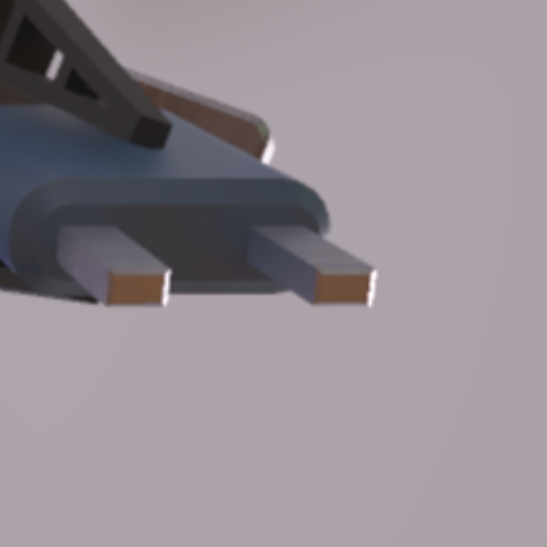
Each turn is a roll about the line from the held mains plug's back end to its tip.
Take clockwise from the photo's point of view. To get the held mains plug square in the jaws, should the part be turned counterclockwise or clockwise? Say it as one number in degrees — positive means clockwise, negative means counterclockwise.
19

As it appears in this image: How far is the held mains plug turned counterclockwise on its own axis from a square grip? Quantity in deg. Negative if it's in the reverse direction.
19

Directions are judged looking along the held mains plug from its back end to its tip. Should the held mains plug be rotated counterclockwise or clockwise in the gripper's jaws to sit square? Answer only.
counterclockwise

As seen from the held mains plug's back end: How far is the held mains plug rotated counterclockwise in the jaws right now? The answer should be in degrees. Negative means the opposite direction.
-19
